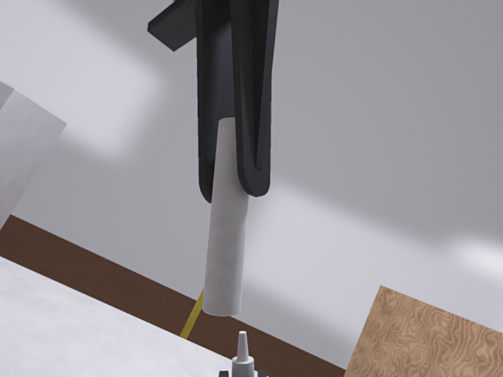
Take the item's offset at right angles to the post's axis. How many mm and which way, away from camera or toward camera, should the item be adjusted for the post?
3 mm away from the camera.

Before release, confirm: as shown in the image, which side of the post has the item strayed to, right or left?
Left

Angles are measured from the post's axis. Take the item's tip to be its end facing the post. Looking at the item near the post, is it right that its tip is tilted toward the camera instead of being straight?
No

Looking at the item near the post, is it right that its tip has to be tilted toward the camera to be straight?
Yes

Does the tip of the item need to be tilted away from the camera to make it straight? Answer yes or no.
no

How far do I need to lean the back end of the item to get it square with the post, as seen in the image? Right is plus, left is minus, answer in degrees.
-5°
